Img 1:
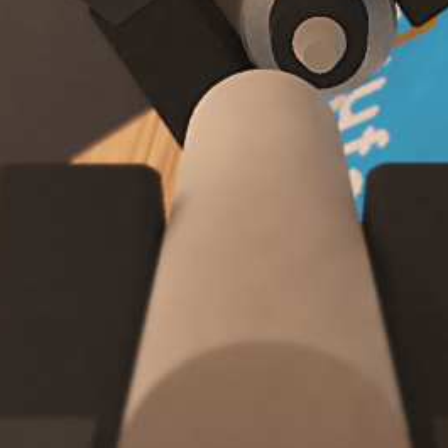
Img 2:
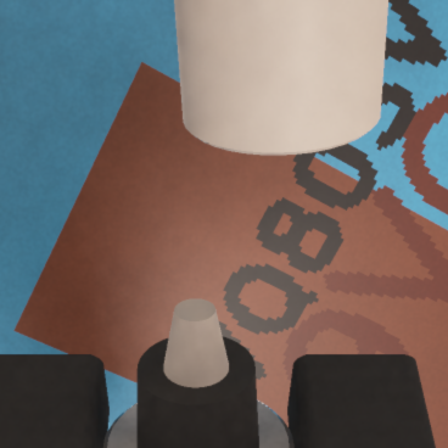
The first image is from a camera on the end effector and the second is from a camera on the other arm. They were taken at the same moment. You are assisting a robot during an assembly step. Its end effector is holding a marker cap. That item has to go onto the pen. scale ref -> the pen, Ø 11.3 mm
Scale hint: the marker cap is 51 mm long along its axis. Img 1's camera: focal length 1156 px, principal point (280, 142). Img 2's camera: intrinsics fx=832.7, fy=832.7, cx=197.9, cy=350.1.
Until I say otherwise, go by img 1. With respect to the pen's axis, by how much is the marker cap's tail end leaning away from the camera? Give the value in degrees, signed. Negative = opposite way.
-1
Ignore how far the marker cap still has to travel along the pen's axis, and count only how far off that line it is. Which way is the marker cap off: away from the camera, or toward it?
away
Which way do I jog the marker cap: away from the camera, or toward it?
toward
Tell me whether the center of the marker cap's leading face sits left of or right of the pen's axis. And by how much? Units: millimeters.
Left, 5.0 mm
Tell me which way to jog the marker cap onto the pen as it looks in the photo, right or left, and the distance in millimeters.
Right, 5.0 millimeters
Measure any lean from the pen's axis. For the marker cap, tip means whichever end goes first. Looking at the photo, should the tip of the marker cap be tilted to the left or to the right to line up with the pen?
To the right.
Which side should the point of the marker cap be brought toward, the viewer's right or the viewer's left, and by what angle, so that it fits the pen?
The viewer's right, 2°
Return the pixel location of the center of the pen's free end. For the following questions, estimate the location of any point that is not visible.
(320, 57)
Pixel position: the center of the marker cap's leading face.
(263, 143)
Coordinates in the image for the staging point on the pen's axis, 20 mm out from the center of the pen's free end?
(322, 117)
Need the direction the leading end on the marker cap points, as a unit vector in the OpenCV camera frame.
[-0.01, -0.30, 0.95]
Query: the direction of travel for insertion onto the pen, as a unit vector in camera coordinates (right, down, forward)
[0.02, -0.32, 0.95]
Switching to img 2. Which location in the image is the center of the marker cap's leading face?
(280, 117)
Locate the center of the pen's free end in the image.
(194, 309)
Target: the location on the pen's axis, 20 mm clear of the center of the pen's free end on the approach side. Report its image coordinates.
(188, 61)
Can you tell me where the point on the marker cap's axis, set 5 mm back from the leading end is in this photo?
(280, 44)
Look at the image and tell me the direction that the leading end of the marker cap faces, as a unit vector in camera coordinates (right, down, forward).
[0.06, 0.81, 0.59]
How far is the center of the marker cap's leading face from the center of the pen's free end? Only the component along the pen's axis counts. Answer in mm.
16.0 mm
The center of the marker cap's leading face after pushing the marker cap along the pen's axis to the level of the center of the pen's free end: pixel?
(272, 308)
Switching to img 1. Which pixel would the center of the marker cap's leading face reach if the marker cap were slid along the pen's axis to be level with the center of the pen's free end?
(269, 92)
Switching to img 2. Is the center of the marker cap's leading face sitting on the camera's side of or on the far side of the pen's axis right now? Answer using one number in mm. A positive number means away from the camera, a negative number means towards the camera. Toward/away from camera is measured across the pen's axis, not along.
0.3
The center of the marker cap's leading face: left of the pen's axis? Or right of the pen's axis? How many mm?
Right, 6.3 mm
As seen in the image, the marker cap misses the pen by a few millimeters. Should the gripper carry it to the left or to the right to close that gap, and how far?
To the left, 6.3 mm
